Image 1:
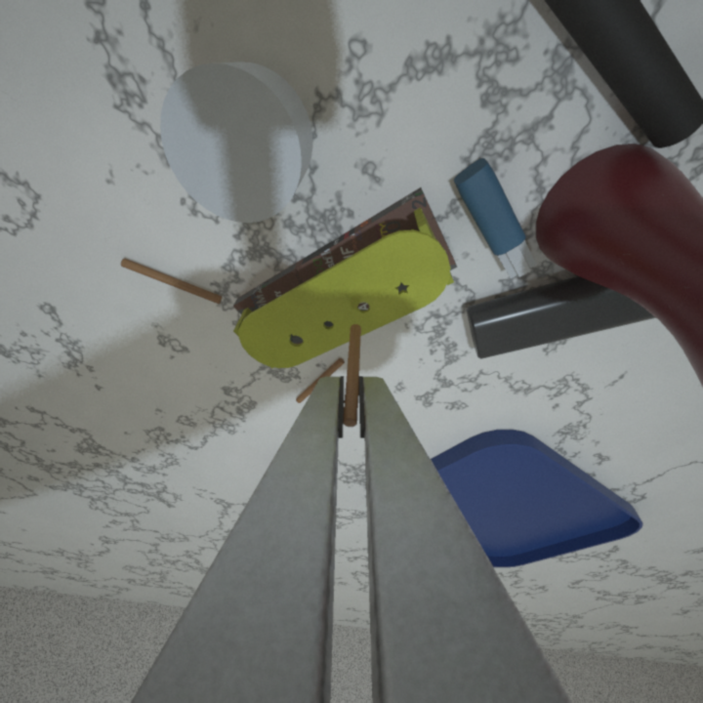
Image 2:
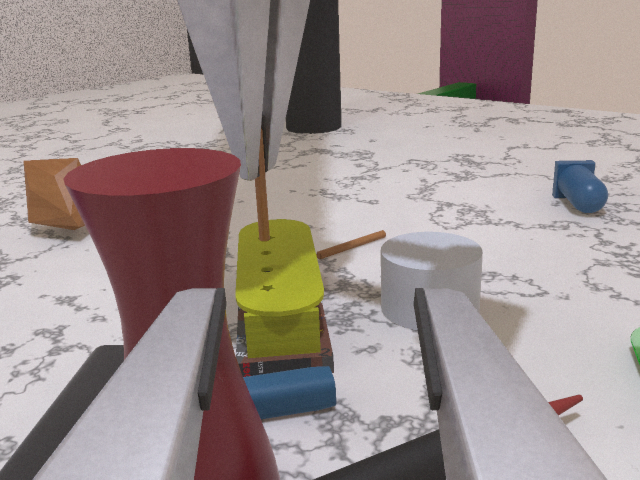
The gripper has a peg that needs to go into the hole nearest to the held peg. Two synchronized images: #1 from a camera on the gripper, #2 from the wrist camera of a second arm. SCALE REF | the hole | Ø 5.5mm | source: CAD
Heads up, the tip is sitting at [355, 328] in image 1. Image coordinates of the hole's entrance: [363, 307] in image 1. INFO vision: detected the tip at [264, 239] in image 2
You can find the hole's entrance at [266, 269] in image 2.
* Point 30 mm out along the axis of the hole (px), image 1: [362, 353]
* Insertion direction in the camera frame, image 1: [0.05, -0.65, 0.76]
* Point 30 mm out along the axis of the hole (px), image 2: [261, 203]
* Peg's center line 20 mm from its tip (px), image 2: [261, 195]
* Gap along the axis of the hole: 12 mm
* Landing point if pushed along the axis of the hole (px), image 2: [266, 266]
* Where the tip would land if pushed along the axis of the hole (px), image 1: [356, 311]

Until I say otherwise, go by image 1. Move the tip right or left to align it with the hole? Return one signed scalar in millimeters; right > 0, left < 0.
3

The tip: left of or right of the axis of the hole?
Left

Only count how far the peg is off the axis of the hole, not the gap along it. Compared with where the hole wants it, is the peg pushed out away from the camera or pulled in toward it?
Pushed out

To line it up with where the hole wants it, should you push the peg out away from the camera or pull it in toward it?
Pull in
